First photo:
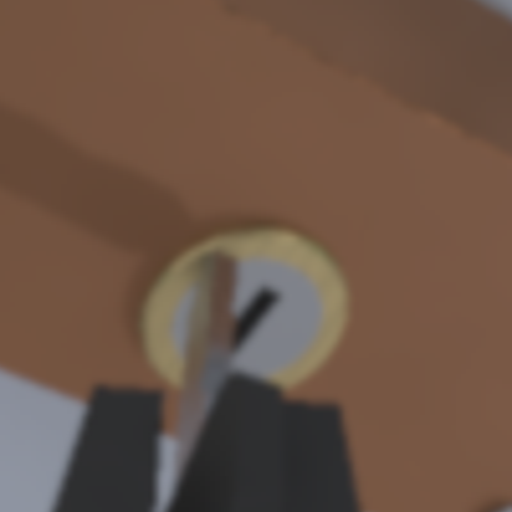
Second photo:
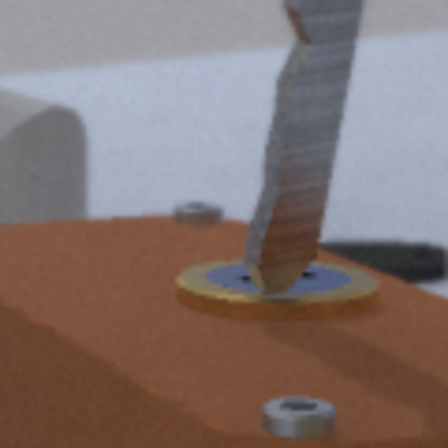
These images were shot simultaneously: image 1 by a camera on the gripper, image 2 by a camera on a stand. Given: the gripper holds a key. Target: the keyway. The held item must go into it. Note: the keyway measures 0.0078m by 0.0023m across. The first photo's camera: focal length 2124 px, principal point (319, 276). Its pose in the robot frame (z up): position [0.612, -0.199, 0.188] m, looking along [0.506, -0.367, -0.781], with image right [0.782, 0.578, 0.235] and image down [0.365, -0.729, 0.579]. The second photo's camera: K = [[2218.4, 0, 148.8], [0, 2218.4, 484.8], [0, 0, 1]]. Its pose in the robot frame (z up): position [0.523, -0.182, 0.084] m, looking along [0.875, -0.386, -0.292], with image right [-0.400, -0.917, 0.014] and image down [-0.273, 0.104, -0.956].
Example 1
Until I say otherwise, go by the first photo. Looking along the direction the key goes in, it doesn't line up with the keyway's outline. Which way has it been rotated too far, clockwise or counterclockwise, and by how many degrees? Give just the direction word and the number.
counterclockwise 13
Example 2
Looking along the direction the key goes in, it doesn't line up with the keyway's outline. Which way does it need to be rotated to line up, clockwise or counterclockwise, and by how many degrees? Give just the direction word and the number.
clockwise 13
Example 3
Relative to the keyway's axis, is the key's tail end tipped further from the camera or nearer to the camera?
nearer
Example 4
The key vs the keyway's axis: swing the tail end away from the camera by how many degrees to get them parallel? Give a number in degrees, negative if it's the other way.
12
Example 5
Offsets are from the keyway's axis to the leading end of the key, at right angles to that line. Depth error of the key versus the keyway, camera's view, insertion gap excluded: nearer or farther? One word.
nearer
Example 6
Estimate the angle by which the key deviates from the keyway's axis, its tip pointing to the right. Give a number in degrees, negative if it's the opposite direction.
10
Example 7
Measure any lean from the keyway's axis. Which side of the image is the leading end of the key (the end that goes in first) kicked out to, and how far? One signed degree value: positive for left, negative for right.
-10°
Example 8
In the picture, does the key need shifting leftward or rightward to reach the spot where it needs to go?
It needs shifting rightward.
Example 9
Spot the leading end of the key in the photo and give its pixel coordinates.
(216, 267)
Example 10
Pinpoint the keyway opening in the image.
(247, 321)
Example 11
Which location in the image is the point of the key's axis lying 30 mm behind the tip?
(202, 455)
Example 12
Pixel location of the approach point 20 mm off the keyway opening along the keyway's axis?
(299, 468)
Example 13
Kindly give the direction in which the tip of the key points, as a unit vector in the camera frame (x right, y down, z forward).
[-0.01, -0.47, 0.88]
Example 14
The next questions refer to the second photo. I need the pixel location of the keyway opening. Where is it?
(277, 277)
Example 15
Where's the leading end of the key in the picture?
(271, 288)
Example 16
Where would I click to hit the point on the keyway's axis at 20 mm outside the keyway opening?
(284, 59)
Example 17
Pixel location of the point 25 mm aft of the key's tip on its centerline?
(318, 22)
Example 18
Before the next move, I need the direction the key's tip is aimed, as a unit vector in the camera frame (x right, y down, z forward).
[-0.13, 0.85, 0.51]
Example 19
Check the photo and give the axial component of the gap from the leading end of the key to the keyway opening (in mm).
0.5 mm
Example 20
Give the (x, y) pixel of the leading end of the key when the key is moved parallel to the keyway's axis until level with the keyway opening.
(271, 293)
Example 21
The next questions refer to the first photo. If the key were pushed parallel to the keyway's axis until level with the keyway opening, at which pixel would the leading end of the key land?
(215, 264)
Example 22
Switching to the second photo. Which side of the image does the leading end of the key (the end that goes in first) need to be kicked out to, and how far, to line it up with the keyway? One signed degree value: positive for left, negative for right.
-8°
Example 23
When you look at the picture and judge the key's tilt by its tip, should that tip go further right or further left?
The tip should go further right.
